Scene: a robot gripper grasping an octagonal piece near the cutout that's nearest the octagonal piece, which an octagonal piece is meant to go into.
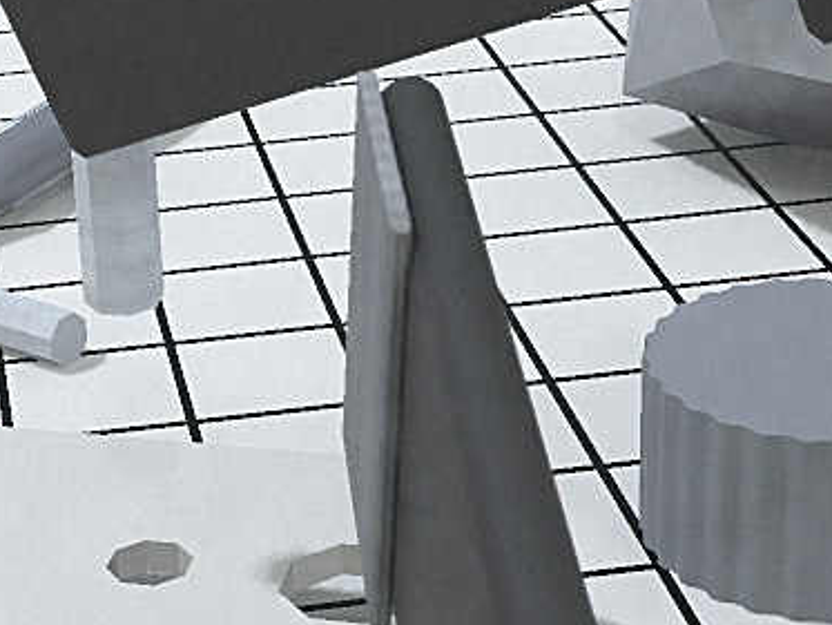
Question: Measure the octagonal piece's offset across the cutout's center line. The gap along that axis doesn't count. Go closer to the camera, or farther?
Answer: Closer.

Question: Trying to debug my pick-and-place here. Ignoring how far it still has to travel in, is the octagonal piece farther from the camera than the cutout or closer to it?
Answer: Farther

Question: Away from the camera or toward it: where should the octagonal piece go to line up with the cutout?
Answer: Toward it

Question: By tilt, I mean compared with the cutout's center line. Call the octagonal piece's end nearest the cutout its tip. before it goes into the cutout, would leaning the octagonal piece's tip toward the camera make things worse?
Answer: no

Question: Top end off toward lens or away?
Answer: toward
